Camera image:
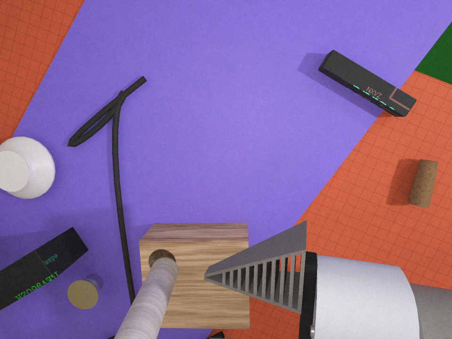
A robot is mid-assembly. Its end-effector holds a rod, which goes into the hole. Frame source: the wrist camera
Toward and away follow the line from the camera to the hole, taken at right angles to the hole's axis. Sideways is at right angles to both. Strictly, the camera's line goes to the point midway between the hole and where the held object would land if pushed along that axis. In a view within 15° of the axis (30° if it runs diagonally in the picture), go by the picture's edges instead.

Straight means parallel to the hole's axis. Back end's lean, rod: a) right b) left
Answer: a

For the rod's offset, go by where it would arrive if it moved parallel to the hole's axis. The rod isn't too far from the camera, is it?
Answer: Yes, it is.

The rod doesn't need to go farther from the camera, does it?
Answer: No, it doesn't.

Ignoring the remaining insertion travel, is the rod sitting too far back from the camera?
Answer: Yes.

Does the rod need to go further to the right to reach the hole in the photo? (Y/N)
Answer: N

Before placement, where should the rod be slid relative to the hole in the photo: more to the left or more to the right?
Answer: It should be slid more to the left.

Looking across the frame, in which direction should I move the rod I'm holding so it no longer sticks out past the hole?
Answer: To the left.
